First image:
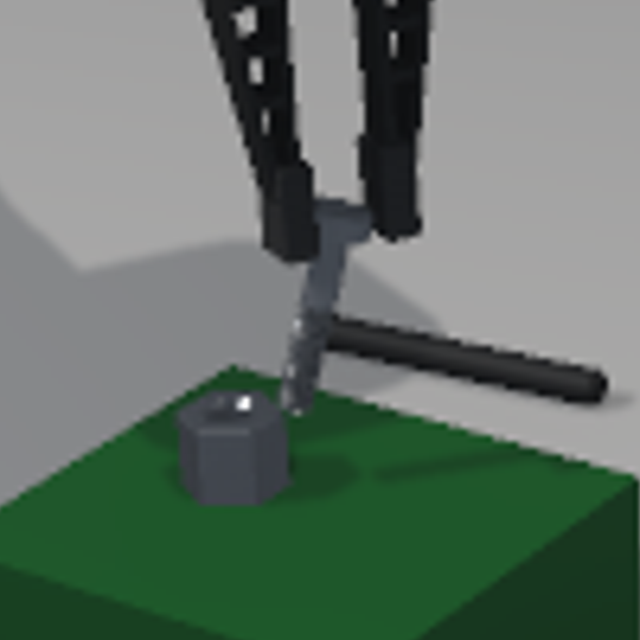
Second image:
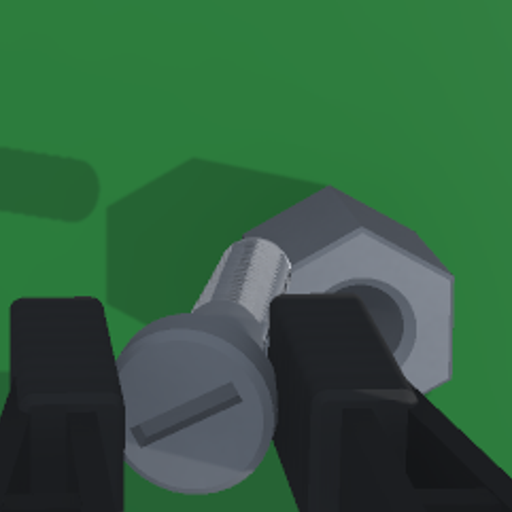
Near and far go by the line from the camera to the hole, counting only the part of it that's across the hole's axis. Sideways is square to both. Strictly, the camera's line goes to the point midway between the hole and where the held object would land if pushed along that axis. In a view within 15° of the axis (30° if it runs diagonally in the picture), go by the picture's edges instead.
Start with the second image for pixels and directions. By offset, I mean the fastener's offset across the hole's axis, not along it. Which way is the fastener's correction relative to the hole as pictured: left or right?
Right
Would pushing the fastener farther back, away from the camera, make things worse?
No
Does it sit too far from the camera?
No.
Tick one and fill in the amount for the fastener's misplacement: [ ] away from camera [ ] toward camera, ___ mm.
Toward camera, 9.4 mm
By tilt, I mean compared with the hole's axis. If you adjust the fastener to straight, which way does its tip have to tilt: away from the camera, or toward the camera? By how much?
Toward the camera, 9.7 degrees
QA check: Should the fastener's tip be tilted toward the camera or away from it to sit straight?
The tip should be tilted 9.7° toward the camera.
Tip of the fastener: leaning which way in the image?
Right
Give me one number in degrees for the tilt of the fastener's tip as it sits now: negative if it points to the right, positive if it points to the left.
-14.0°
